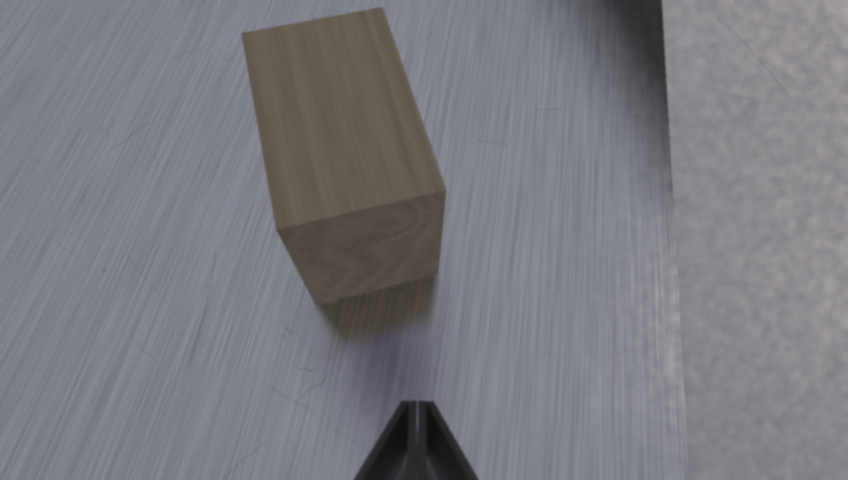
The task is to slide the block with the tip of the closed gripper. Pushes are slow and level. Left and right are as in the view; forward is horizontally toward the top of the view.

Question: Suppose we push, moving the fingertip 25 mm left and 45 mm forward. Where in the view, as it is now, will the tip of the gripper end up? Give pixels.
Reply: (312, 224)

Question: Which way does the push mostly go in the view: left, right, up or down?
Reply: up

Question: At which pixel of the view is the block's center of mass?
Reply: (347, 163)

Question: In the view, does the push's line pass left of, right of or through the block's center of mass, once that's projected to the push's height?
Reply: Left of it

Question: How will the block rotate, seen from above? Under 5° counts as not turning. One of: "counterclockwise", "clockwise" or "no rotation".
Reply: clockwise

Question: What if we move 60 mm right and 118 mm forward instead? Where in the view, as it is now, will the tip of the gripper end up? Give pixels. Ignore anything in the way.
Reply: (619, 12)

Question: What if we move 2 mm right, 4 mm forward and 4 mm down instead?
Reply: (425, 405)

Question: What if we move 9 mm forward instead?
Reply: (417, 378)
